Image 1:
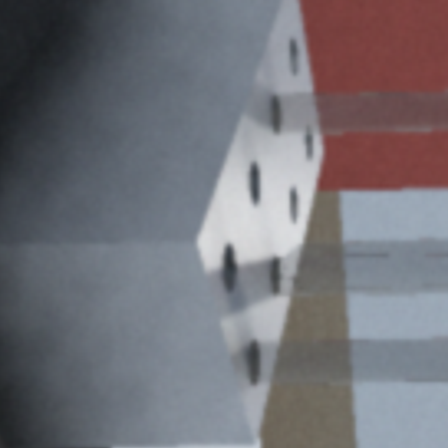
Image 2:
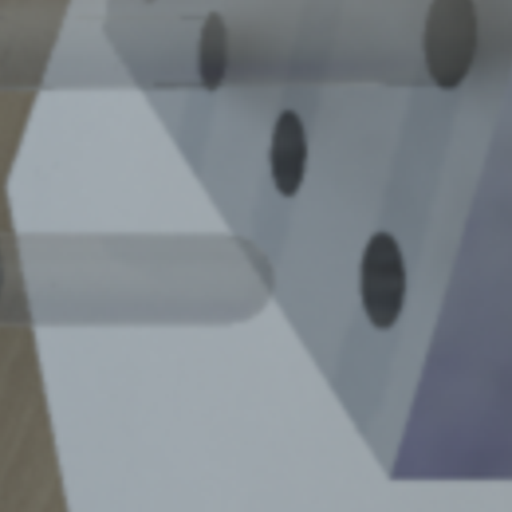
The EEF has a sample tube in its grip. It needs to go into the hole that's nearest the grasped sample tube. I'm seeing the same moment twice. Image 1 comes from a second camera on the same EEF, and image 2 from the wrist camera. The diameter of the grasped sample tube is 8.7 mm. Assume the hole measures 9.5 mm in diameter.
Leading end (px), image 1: (286,266)
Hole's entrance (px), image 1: (229,267)
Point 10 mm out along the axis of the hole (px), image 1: (283,266)
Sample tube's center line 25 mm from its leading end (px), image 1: (421,263)
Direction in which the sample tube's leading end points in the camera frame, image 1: [-1.00, 0.02, 0.01]
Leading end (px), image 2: (270,279)
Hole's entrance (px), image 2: (382,280)
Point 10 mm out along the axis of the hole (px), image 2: (276,280)
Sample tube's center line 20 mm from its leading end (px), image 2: (60,279)
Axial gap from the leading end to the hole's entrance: 10.5 mm
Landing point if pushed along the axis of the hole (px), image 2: (381,279)
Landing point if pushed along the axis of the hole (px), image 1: (229,267)
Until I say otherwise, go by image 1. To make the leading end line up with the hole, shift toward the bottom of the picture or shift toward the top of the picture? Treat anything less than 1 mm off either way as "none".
none
